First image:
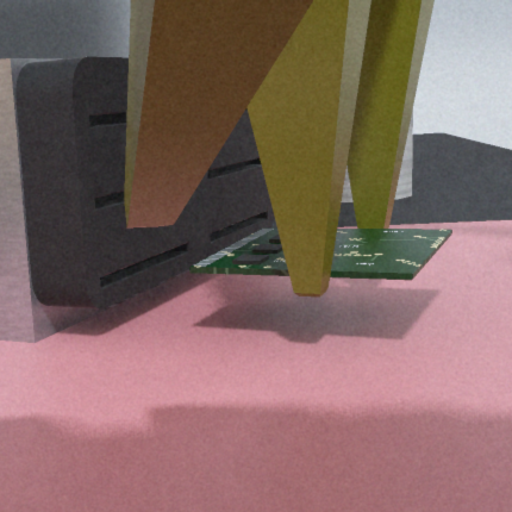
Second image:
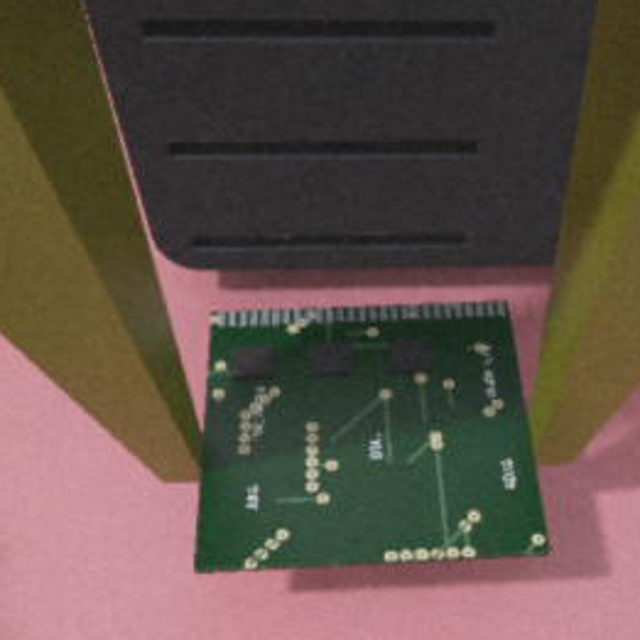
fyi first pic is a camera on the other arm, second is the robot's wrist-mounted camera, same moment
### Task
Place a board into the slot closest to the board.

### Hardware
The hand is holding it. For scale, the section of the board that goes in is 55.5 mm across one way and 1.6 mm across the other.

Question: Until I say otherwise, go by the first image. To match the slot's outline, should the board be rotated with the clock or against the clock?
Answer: with
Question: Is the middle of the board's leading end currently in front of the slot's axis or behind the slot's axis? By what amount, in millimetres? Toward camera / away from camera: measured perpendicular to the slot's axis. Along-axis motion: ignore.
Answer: 4.3 mm behind
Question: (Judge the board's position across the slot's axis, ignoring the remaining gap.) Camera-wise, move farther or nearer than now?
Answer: Nearer
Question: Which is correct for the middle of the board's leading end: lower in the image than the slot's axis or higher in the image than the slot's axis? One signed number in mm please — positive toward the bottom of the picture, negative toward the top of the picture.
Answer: -4.8
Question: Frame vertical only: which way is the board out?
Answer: Toward the top
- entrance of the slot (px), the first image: (149, 263)
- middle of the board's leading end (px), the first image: (229, 248)
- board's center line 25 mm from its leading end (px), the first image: (318, 250)
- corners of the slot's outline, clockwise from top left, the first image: (101, 277), (188, 242), (189, 251), (101, 288)
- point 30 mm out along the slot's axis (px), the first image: (248, 266)
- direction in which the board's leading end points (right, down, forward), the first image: [-0.87, -0.06, 0.49]
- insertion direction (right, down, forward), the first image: [-0.87, -0.06, 0.49]
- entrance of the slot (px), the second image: (331, 242)
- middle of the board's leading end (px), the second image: (360, 308)
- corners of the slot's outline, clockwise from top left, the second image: (190, 238), (469, 235), (467, 245), (193, 249)
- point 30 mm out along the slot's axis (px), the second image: (335, 353)
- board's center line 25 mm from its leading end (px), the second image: (365, 413)
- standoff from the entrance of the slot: 22.6 mm
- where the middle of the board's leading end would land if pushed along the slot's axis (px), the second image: (356, 226)
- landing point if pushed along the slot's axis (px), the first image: (156, 247)
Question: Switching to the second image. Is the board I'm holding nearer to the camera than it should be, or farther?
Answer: It's nearer than it should be.
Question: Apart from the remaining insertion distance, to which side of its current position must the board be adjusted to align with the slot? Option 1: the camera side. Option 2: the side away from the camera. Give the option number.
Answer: 2
